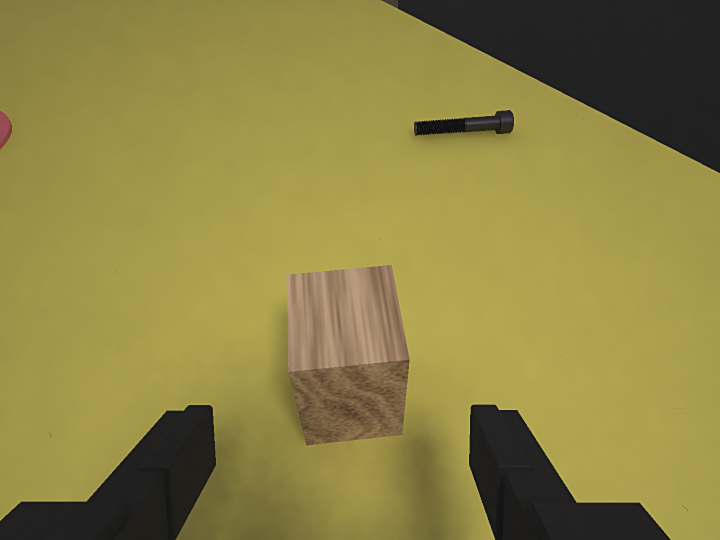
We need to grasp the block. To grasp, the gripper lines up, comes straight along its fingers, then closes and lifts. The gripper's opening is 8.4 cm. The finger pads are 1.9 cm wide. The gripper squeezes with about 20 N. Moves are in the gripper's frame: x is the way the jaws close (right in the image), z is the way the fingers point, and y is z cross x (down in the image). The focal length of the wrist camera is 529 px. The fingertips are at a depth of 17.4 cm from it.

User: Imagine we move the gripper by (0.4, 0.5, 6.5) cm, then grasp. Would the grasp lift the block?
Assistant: Yes.

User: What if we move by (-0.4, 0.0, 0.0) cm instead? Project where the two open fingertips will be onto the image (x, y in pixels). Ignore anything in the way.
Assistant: (202, 436) and (456, 435)

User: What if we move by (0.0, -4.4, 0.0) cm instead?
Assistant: (206, 306) and (472, 304)

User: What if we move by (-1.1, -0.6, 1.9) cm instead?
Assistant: (199, 395) and (429, 395)

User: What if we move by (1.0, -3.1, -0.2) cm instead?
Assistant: (238, 348) and (504, 347)

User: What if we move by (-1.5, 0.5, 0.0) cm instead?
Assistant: (172, 450) and (424, 450)

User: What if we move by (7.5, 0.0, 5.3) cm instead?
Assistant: (424, 376) and (623, 376)

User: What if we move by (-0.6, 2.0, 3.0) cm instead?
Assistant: (225, 446) and (439, 446)

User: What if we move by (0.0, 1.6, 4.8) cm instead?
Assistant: (249, 417) and (447, 417)
